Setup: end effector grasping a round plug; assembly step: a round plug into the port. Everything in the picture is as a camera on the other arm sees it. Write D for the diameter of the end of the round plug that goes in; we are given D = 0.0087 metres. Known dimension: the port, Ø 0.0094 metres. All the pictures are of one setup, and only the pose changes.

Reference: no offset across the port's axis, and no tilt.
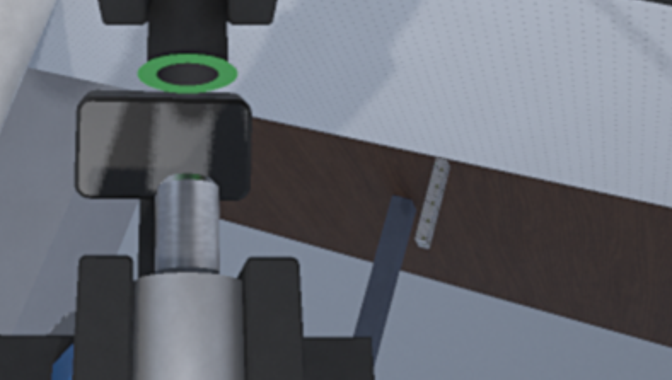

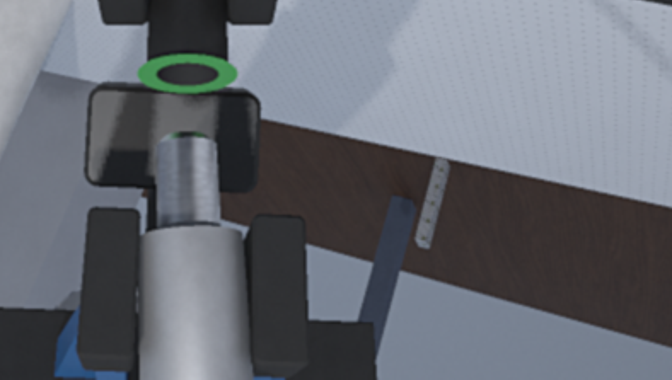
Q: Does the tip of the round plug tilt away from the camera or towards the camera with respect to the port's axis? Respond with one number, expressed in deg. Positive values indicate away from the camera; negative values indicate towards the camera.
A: -2
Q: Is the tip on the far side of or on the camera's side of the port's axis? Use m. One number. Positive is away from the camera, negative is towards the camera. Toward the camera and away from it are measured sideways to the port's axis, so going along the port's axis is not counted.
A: 0.0001
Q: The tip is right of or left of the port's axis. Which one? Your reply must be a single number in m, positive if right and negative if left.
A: -0.0004
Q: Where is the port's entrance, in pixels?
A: (187, 74)

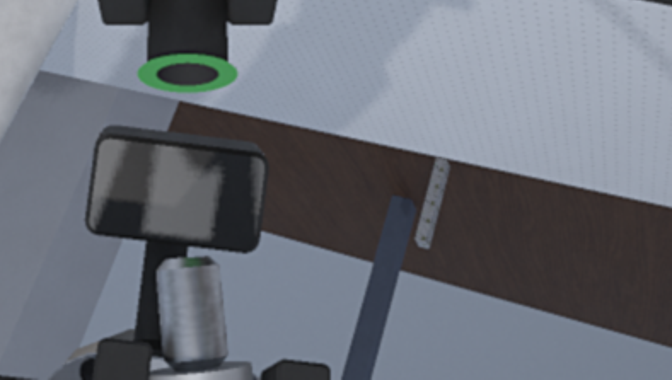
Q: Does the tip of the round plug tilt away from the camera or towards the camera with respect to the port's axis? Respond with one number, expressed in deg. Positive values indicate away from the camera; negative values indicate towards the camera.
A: -10
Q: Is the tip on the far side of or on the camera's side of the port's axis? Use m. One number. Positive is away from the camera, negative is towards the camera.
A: 0.0022
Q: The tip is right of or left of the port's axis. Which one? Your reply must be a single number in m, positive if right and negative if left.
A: -0.0001
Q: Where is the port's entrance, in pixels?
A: (187, 74)
